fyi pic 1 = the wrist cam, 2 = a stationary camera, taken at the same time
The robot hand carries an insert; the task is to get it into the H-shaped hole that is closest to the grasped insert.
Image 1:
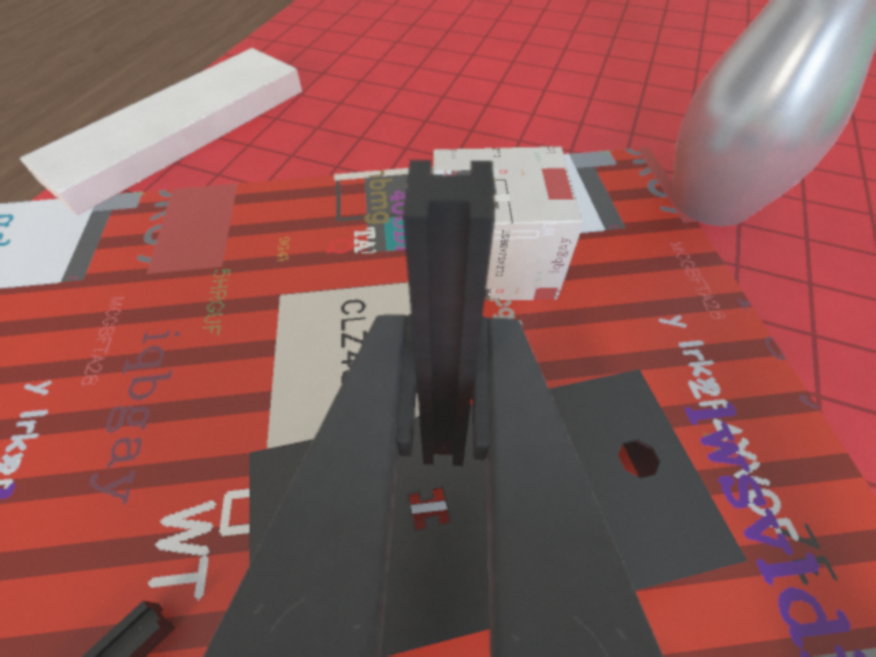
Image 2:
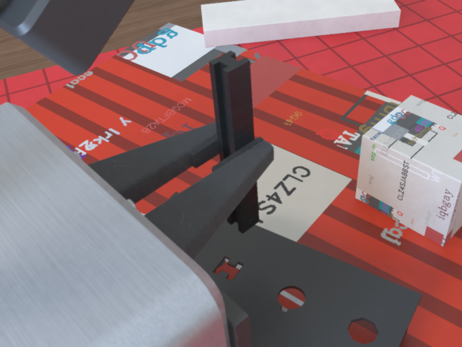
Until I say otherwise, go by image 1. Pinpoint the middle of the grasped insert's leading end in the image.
(443, 446)
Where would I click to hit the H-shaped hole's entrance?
(429, 507)
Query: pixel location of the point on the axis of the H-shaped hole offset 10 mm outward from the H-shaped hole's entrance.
(428, 498)
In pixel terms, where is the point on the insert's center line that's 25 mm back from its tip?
(444, 406)
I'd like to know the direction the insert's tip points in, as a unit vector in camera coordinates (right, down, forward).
[0.03, 0.57, 0.82]
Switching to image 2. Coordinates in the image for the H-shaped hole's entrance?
(228, 267)
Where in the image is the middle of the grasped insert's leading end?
(243, 221)
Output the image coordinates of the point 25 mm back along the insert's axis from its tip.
(239, 182)
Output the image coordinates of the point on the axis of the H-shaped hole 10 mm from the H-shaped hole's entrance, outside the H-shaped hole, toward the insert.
(226, 254)
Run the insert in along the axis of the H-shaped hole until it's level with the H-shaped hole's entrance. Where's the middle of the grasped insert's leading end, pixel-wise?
(246, 261)
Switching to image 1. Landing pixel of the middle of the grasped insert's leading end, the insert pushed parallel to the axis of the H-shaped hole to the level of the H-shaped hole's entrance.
(442, 479)
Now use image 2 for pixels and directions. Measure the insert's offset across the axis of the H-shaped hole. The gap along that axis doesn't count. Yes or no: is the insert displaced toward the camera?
No
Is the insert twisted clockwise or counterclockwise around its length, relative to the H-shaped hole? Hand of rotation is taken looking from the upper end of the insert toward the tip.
clockwise
